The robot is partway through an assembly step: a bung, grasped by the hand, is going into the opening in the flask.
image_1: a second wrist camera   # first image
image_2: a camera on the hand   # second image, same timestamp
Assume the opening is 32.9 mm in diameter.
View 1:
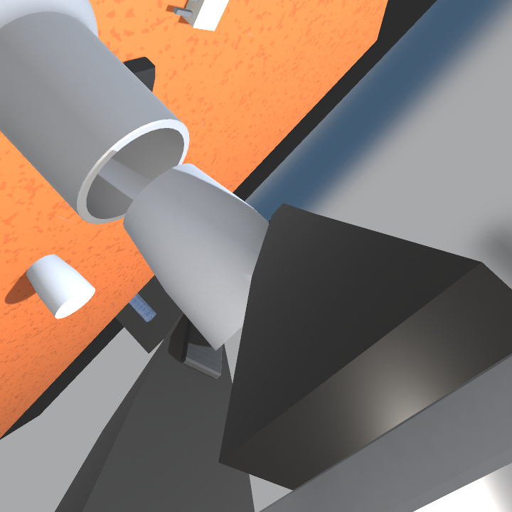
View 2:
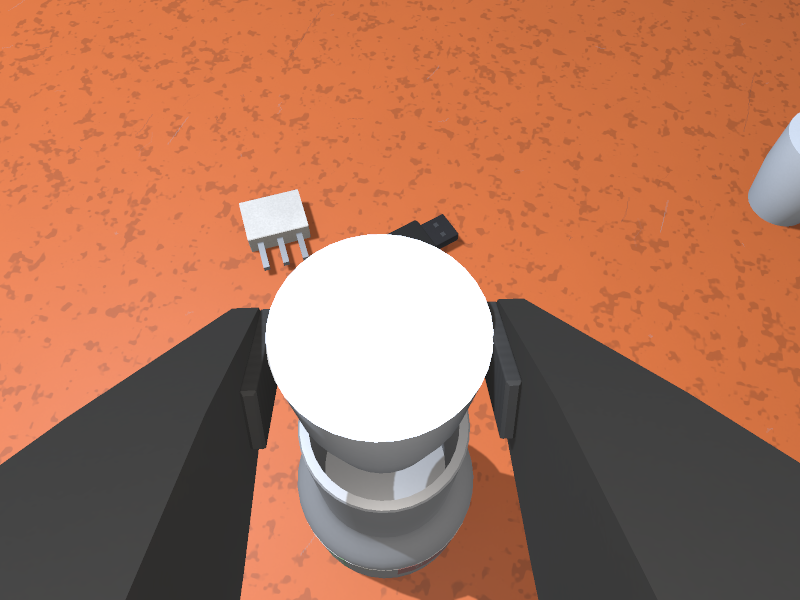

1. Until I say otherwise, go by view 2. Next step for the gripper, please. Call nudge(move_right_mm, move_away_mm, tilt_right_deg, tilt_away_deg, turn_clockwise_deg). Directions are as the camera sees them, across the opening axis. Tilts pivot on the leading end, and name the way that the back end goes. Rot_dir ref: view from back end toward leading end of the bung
nudge(0.3, 0.1, 0, 0, 0)
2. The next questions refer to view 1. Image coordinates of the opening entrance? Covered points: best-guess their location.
(138, 176)
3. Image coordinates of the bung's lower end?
(161, 199)
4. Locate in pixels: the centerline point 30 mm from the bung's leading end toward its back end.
(238, 278)
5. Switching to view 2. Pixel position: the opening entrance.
(384, 422)
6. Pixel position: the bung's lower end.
(382, 410)
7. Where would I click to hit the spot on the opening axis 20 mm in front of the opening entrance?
(383, 392)
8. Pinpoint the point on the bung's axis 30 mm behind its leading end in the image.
(380, 354)
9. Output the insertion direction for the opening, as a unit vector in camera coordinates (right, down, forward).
[-0.01, 0.46, 0.89]
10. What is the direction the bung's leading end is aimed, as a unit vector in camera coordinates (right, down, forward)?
[-0.01, 0.46, 0.89]
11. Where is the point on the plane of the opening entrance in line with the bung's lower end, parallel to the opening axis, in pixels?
(383, 423)
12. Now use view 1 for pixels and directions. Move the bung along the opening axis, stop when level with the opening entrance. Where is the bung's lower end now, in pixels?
(139, 175)
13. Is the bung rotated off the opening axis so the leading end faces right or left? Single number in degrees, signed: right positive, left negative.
0
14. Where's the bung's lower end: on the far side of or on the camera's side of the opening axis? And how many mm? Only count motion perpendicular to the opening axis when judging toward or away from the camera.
0 mm
